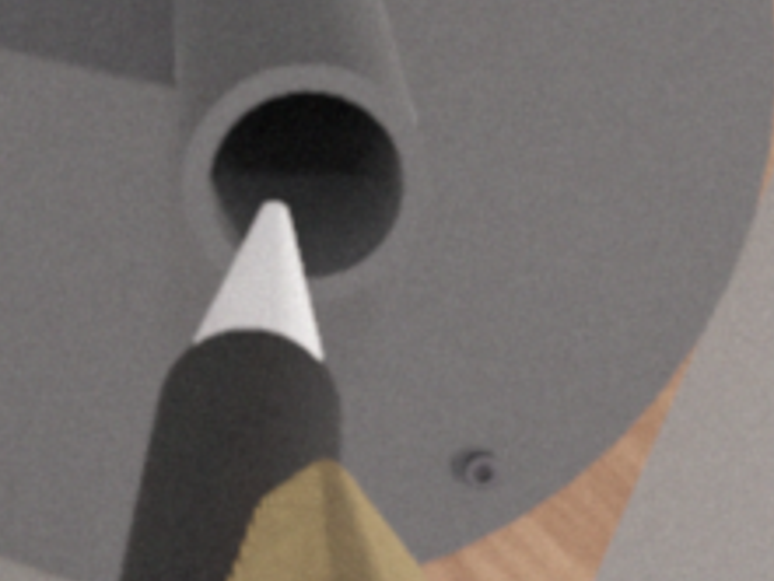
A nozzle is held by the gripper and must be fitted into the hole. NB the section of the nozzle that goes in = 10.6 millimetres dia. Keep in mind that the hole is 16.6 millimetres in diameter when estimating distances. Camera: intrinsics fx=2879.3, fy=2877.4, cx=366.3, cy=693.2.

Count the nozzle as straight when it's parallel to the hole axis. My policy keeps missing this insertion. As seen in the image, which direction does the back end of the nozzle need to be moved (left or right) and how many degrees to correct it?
Right, 3 degrees
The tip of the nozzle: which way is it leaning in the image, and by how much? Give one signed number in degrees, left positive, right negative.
-3°
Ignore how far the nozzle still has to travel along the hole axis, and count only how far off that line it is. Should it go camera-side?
No.
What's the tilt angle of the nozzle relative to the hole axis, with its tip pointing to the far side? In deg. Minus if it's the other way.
6
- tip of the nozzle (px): [273, 215]
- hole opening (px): [306, 186]
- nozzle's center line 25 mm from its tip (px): [263, 298]
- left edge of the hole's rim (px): [209, 201]
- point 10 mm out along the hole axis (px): [313, 226]
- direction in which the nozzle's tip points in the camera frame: [0.00, -0.40, 0.92]
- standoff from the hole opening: 8.9 mm
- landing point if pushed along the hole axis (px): [269, 179]
